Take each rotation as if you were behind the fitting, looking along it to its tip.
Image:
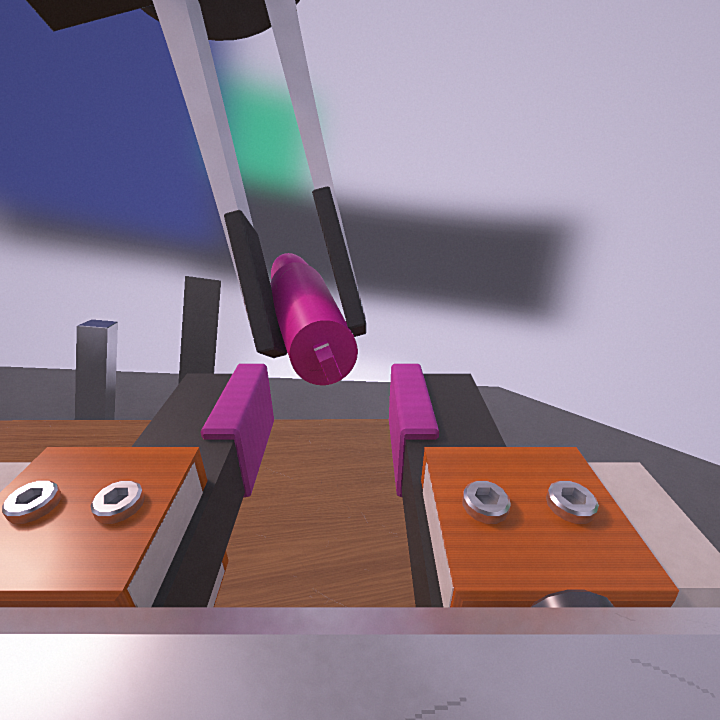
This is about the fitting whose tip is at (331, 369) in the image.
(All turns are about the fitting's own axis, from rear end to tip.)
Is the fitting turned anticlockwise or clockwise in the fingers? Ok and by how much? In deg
3.1° clockwise
